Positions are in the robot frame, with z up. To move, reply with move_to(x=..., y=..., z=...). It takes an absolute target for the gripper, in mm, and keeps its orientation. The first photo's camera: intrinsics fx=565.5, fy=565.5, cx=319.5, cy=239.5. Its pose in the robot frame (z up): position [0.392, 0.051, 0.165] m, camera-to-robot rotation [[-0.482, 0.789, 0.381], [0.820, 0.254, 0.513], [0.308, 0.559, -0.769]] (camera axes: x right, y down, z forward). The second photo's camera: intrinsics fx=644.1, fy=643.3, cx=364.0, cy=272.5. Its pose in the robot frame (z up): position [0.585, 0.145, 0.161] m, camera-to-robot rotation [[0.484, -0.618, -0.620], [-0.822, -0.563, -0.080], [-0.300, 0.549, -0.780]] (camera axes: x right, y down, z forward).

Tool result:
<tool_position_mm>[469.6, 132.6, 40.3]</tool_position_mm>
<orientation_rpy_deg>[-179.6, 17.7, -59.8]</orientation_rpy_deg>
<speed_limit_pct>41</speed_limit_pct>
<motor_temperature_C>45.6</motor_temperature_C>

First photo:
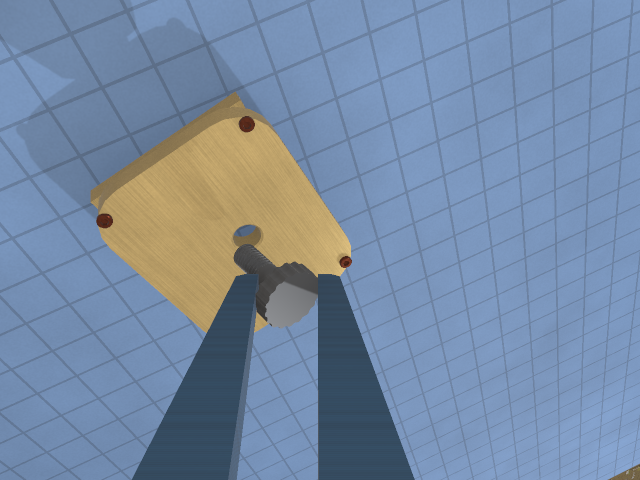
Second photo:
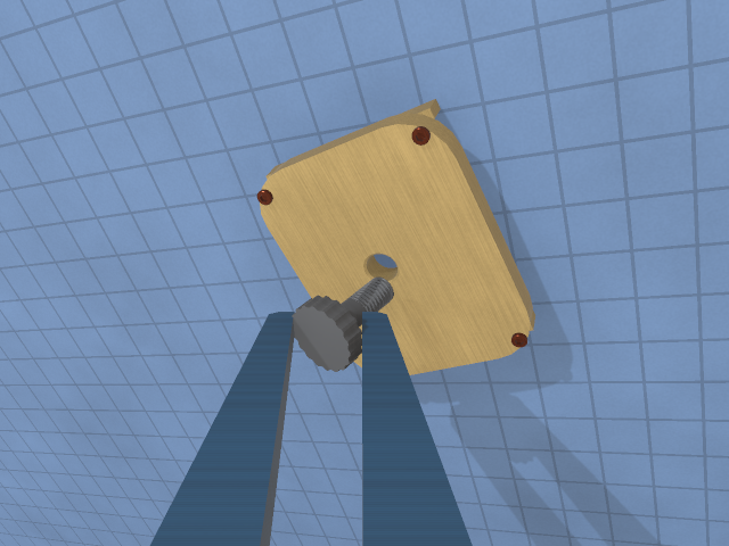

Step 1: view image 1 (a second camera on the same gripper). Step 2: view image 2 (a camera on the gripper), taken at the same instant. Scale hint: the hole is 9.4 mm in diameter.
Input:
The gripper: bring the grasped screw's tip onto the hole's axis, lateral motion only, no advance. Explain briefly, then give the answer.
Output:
Now at [469.6, 132.6, 40.3]
Move by [-1.2, 2.8, 0.0]
x: 469.6 - 1.2 = 468.4
y: 132.6 + 2.8 = 135.4
z: 40.3 + 0.0 = 40.3
Final answer: move_to(x=468.4, y=135.4, z=40.3)
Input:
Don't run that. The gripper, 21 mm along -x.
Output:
move_to(x=448.6, y=132.6, z=40.3)
